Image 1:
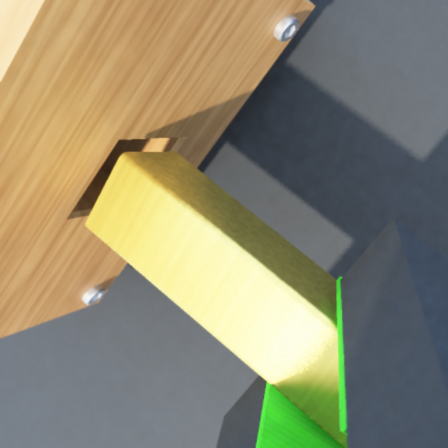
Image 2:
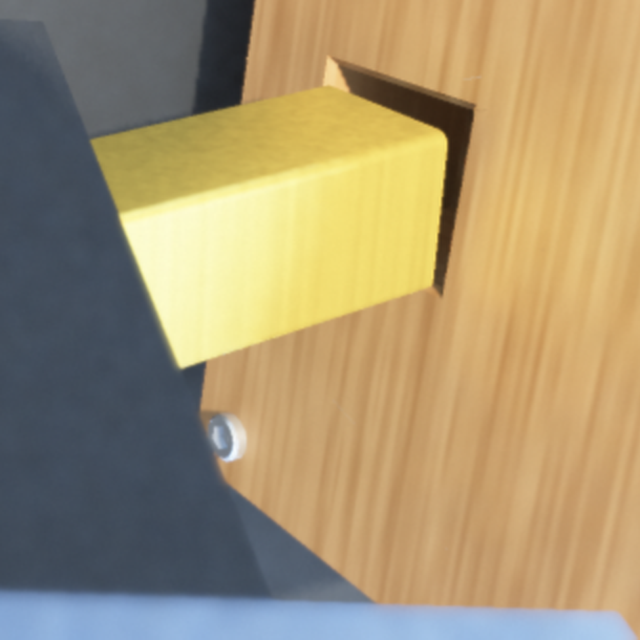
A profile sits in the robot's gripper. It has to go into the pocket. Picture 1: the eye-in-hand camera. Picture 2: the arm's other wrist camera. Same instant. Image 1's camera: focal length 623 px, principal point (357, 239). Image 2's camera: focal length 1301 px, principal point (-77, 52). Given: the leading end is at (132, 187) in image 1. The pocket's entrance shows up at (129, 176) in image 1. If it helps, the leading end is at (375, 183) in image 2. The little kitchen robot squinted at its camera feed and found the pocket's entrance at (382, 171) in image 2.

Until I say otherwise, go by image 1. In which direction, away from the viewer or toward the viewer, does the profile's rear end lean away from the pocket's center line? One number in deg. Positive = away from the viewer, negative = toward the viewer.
-4
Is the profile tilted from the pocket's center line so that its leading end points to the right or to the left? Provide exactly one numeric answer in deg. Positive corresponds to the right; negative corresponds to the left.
-6
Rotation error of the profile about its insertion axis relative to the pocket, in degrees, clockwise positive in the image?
+2
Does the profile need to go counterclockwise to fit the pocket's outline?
Yes
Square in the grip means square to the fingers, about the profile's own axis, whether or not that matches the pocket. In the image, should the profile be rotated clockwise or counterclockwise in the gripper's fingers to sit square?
clockwise
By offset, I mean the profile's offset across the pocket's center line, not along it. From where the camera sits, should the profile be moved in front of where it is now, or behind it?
behind
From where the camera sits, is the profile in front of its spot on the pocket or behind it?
in front
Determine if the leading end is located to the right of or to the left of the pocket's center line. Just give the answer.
Left
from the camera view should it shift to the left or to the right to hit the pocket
to the right
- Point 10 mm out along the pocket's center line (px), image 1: (167, 216)
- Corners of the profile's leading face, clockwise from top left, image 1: (122, 152), (178, 151), (142, 217), (83, 227)
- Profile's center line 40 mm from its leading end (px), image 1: (310, 334)
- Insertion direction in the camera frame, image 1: [-0.70, -0.70, 0.13]
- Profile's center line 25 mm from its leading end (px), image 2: (149, 245)
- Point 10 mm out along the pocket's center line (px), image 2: (300, 179)
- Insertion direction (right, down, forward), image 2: [0.89, -0.03, 0.45]
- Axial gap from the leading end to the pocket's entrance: 3 mm
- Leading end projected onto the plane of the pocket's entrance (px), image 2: (398, 181)
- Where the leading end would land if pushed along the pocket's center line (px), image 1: (122, 176)
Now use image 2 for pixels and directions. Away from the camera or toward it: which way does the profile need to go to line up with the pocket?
away
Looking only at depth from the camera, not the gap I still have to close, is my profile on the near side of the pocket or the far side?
It's on the near side.
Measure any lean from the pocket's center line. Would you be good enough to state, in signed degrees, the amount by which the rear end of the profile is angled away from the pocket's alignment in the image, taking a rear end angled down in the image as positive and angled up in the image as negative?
+7°
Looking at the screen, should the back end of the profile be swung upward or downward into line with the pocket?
upward
